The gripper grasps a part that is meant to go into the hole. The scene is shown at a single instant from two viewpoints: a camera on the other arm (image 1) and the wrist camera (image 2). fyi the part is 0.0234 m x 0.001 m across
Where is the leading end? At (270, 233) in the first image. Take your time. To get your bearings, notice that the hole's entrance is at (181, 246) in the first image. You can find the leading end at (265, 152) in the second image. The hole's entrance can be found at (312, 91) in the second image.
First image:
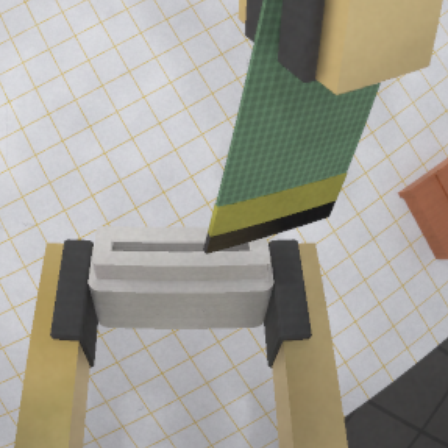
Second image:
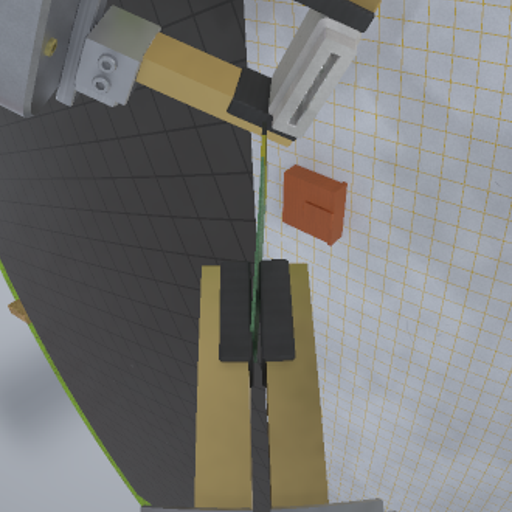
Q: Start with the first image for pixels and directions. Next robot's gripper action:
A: Swing the part's rear end 7 degrees left and 7 degrees towards the camera, pivoting on its leading end. Turn it 24 degrees clockwise, as seen from its rear end. Shift the part 14.6 mm left and 4.0 mm away from the camera. Then push it straight in.
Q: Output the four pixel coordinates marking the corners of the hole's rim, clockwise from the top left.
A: (113, 240), (249, 240), (249, 249), (112, 249)
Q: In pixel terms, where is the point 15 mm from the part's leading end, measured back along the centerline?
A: (294, 162)
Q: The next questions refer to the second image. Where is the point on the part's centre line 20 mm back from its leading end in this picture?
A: (261, 223)
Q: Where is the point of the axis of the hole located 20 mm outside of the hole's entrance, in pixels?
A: (311, 147)
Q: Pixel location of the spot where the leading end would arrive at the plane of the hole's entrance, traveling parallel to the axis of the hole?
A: (268, 122)
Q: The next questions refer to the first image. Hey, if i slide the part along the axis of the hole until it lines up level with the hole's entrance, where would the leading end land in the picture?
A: (262, 271)
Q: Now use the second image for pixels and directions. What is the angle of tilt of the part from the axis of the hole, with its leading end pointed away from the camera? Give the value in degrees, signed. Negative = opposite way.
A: -9
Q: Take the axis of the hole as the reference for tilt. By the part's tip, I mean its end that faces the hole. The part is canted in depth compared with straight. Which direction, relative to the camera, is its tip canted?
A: Toward the camera
